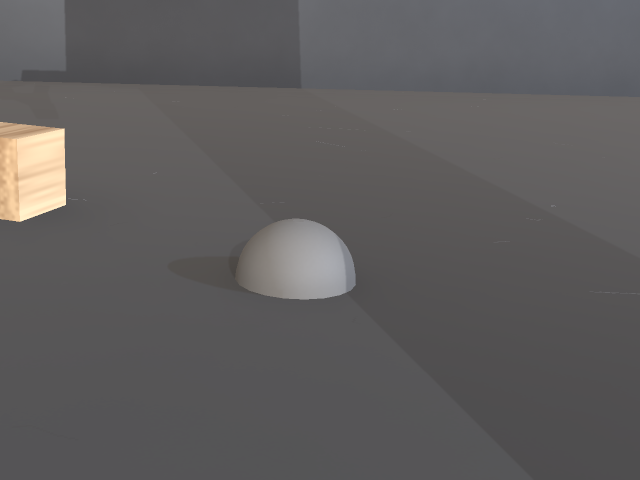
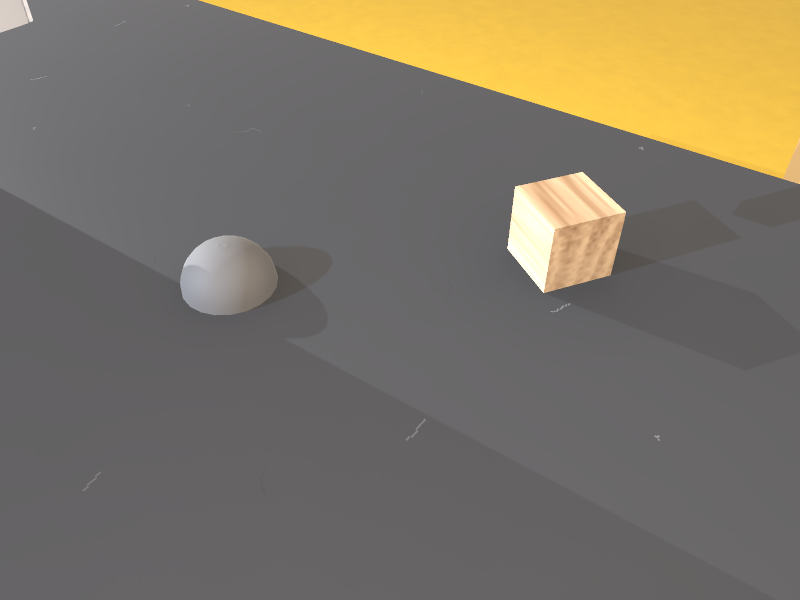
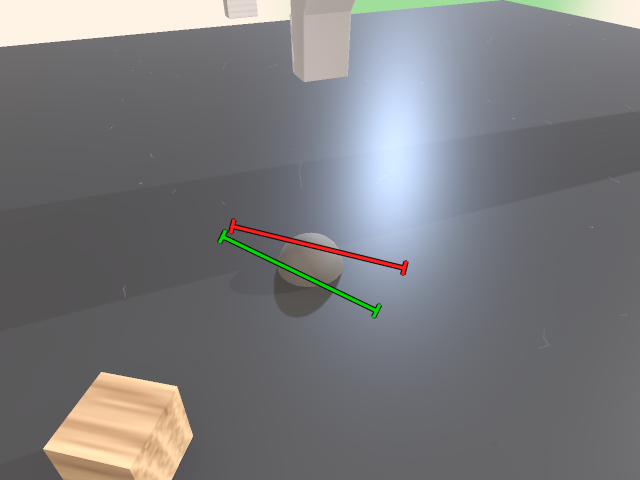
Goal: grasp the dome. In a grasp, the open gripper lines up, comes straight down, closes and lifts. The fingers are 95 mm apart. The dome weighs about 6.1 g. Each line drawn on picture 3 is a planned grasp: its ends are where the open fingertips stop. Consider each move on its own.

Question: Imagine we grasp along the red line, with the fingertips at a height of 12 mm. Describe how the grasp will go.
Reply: It slips out of the fingers as they lift.

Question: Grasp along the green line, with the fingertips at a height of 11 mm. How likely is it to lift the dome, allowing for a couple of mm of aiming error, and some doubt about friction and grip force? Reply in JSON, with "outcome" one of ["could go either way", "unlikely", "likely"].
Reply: {"outcome": "unlikely"}
